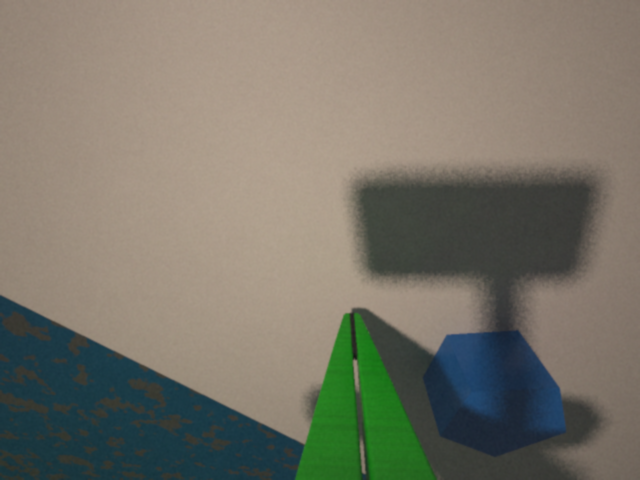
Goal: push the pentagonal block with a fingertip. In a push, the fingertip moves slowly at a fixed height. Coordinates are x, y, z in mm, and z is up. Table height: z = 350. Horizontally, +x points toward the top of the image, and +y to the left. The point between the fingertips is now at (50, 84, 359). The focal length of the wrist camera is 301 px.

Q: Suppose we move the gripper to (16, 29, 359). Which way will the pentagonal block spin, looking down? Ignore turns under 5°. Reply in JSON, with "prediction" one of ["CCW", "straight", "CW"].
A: {"prediction": "straight"}

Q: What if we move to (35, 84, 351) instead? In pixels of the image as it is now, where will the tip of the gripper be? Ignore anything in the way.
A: (348, 327)

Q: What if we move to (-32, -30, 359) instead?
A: (555, 435)

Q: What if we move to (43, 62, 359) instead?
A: (401, 330)
